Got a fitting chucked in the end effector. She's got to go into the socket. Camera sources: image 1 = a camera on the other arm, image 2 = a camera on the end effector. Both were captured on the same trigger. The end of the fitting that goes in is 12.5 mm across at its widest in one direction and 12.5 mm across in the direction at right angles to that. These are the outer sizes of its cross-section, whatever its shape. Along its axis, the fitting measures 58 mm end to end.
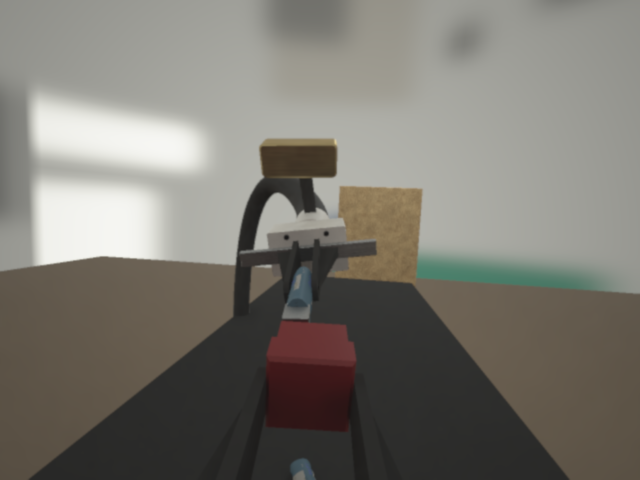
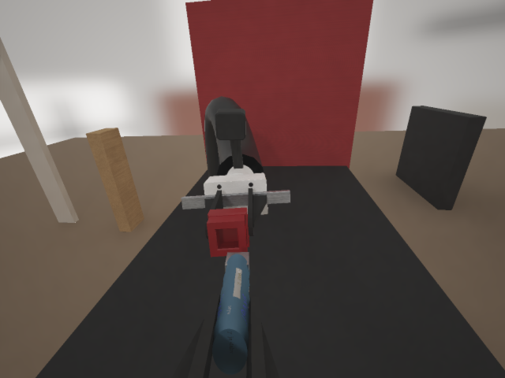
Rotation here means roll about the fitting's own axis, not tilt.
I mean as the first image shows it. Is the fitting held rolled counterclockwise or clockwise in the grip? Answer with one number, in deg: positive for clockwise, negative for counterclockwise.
7

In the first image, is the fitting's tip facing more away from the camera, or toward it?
Toward

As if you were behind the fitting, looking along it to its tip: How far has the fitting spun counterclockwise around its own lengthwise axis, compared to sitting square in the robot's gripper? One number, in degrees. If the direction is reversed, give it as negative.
7
